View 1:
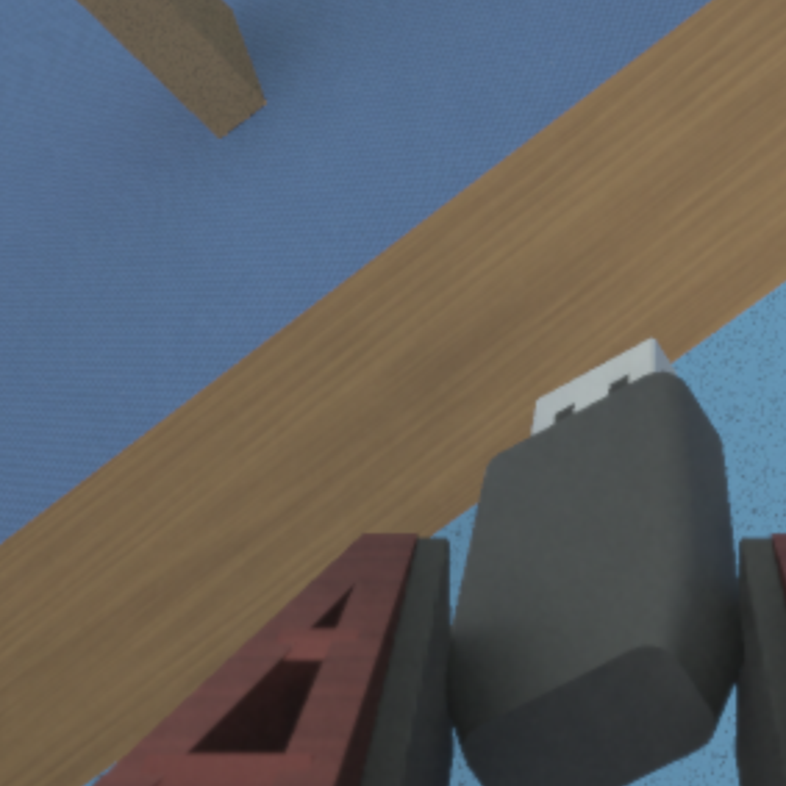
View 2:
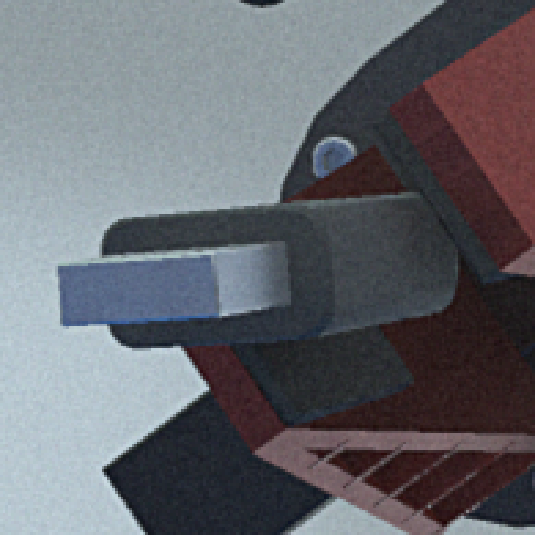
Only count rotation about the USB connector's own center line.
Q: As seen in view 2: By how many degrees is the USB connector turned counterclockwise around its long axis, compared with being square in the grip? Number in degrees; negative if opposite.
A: -31

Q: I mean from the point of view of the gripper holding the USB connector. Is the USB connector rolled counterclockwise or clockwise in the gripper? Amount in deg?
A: Counterclockwise, 31 degrees
